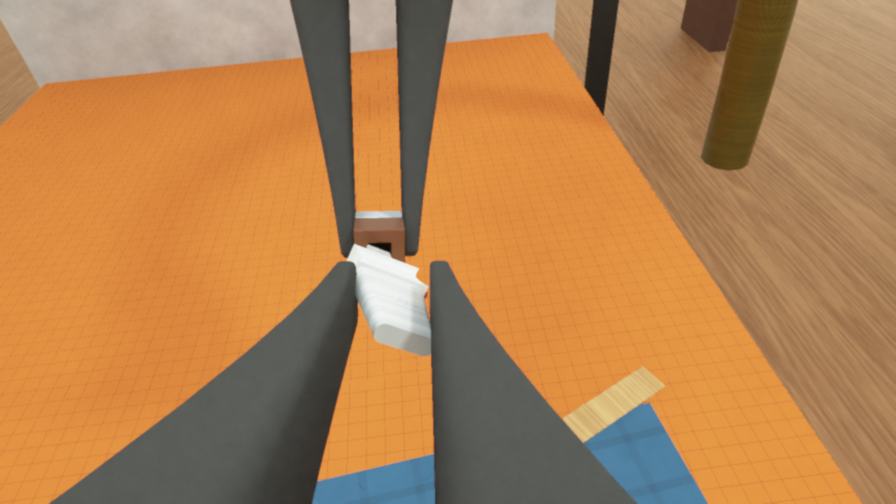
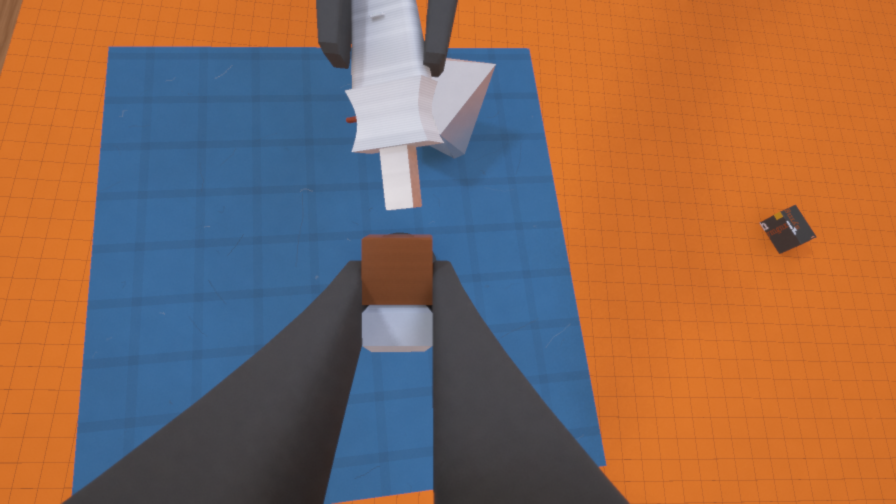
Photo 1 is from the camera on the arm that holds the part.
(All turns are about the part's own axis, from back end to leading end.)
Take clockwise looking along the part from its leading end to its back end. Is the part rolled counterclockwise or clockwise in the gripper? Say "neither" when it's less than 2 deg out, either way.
Counterclockwise

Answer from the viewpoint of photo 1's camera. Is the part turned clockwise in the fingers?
Yes
